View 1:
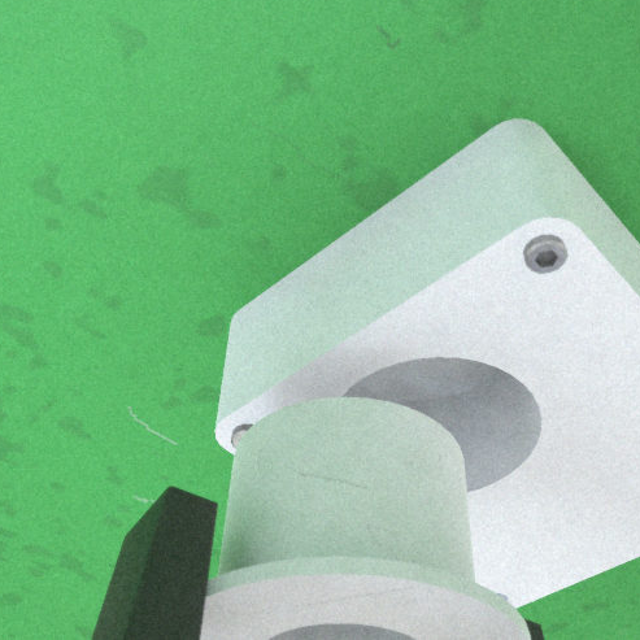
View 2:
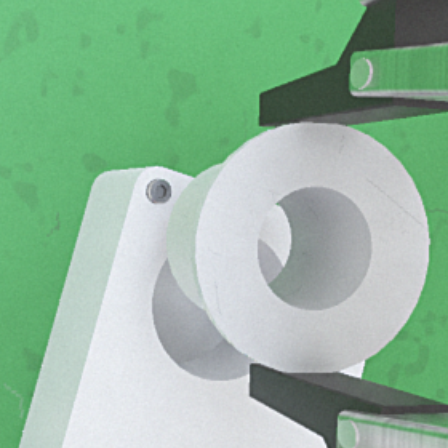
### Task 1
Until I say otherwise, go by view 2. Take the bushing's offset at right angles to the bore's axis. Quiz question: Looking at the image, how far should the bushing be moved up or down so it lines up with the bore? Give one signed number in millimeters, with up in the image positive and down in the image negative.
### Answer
-14.5 mm
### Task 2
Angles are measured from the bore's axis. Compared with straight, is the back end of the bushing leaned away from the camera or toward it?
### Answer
Toward the camera
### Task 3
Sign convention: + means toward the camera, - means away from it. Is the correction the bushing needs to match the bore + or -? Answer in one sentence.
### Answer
The correction is -.
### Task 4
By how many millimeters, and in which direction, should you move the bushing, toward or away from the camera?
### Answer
4.5 mm away from the camera
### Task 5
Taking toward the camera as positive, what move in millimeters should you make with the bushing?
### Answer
-4.5 mm
